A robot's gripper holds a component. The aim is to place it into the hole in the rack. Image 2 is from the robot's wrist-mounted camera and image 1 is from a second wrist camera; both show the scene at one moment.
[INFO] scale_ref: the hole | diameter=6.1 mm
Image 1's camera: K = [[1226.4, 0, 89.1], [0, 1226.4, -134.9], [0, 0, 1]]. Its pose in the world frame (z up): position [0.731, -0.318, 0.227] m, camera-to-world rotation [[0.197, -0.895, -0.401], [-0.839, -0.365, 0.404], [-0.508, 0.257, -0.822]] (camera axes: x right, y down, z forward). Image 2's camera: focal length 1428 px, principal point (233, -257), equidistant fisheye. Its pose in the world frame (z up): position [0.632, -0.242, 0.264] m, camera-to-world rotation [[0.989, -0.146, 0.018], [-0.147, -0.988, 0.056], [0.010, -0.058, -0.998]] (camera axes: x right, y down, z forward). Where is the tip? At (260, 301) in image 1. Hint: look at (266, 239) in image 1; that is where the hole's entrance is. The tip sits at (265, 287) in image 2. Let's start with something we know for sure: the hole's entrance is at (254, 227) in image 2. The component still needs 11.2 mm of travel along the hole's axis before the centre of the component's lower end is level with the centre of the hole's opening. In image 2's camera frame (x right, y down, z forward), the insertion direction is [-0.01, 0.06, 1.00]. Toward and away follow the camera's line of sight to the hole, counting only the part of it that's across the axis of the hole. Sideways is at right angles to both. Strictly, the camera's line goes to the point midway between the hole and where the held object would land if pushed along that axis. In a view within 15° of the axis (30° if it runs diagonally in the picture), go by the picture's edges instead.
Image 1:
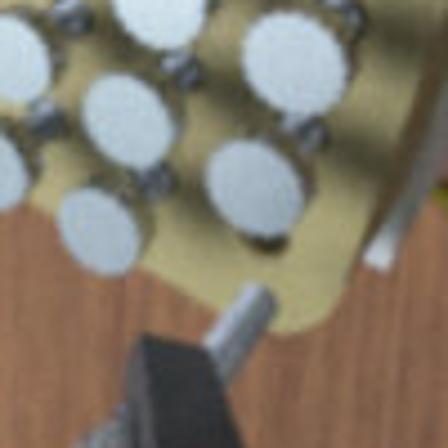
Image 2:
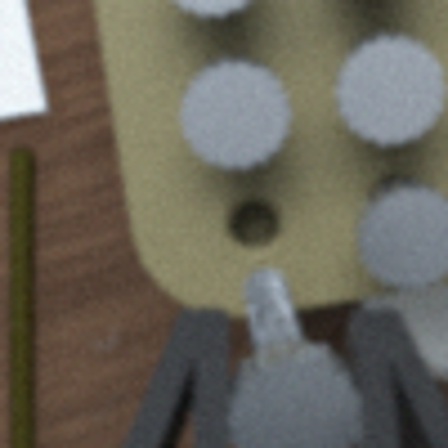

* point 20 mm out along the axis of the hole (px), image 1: (198, 327)
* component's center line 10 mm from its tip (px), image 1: (227, 347)
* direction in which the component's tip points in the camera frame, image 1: [0.50, -0.23, 0.84]
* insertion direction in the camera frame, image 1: [0.51, -0.26, 0.82]
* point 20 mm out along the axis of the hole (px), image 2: (259, 278)
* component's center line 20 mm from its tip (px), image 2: (279, 350)
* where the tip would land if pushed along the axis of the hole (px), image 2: (262, 258)
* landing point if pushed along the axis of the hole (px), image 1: (295, 252)

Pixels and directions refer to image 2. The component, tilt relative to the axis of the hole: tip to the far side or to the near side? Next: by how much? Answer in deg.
0°

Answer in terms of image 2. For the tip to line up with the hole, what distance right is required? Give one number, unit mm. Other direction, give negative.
-0.6

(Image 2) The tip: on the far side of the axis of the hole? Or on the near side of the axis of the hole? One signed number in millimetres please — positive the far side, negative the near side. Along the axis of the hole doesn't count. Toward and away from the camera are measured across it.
4.1

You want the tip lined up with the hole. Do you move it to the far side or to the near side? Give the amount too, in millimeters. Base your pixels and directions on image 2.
near side, 4.1 mm

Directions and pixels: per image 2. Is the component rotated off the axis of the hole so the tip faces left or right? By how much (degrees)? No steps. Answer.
left, 2°

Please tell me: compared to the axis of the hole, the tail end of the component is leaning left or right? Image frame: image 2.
right
